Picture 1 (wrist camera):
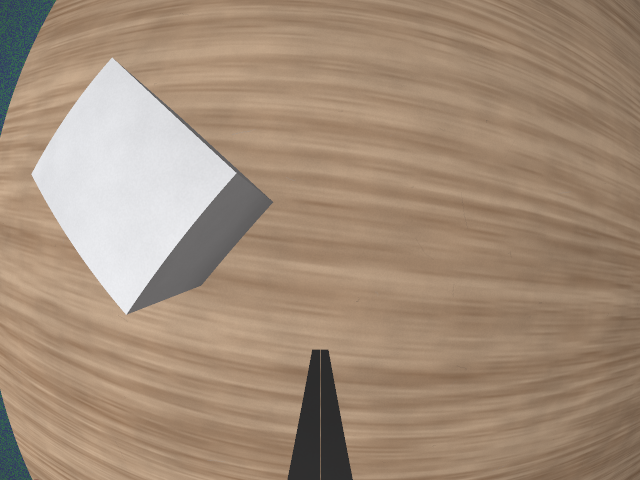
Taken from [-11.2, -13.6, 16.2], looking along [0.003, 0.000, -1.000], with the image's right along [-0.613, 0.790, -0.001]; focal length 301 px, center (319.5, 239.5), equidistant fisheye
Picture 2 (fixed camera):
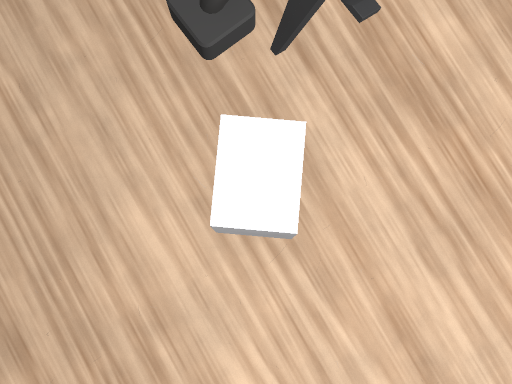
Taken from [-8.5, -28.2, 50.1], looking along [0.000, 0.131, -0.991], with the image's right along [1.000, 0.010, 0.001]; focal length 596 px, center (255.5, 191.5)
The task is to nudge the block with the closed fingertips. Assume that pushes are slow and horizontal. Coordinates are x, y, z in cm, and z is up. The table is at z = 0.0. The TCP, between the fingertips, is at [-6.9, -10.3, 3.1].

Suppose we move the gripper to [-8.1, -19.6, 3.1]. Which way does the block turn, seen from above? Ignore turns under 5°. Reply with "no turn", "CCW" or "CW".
no turn

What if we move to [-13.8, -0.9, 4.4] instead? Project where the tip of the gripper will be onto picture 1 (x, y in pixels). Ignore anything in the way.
[546, 348]

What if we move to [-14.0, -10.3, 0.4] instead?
[400, 235]

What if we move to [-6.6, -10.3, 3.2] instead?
[316, 361]
